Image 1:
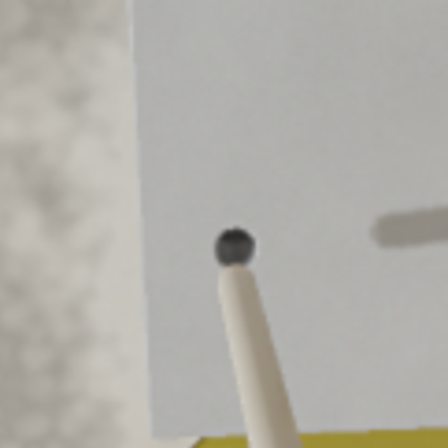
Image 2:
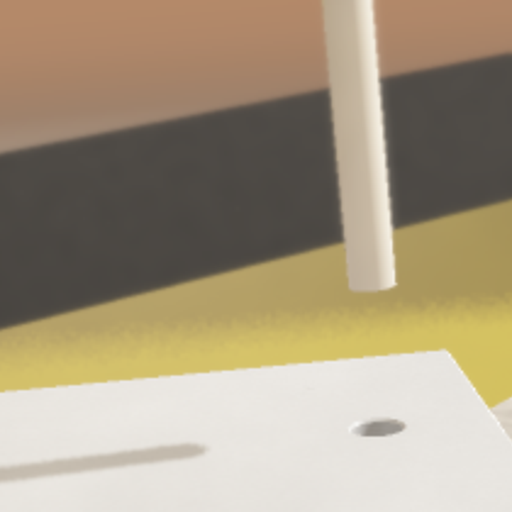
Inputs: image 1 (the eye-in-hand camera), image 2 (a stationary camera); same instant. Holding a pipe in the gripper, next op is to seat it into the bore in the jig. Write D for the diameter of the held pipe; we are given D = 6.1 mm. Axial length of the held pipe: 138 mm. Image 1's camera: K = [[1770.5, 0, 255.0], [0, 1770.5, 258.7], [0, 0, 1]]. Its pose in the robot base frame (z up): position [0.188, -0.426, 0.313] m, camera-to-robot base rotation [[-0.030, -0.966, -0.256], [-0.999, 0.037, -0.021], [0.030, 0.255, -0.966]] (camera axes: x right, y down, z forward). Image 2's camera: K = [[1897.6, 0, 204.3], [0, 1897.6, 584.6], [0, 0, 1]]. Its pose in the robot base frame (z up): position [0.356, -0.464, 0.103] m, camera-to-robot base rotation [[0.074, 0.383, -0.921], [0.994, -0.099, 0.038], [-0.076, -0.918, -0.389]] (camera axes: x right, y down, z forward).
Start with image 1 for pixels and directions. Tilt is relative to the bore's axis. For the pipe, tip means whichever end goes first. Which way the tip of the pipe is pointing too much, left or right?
It points too much to the left.
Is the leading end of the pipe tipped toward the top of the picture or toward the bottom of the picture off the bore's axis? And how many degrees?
up, 0.2°
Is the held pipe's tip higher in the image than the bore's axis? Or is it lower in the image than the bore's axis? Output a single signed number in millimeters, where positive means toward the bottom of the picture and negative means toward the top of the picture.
0.6
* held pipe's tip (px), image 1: (236, 283)
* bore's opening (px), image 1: (236, 249)
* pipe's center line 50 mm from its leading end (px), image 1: (261, 385)
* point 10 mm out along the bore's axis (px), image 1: (237, 264)
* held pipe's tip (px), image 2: (372, 285)
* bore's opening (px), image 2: (377, 427)
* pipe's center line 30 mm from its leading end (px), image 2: (351, 52)
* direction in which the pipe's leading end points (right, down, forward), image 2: [0.12, 0.91, 0.39]
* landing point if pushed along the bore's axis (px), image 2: (378, 425)
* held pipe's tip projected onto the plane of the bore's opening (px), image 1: (234, 252)
